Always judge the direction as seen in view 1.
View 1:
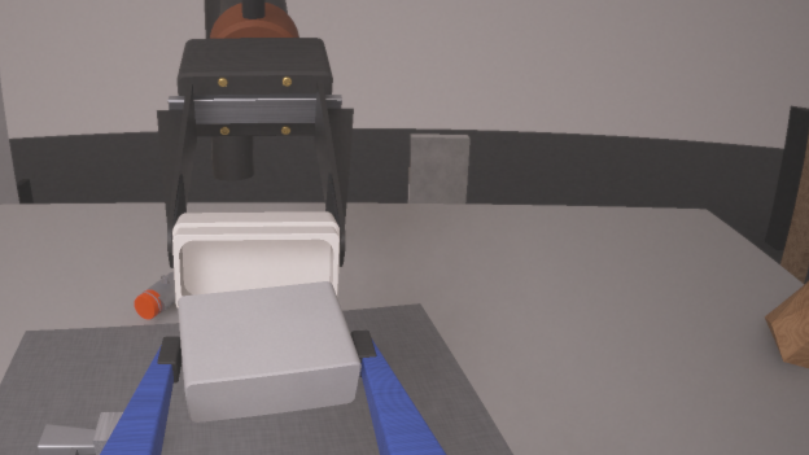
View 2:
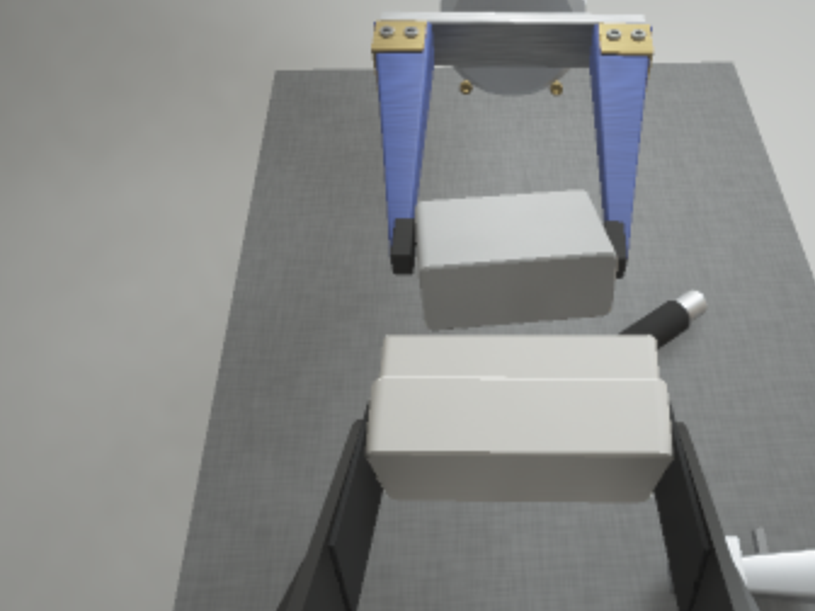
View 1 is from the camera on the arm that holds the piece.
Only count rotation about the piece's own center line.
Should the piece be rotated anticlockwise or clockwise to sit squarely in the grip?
Anticlockwise
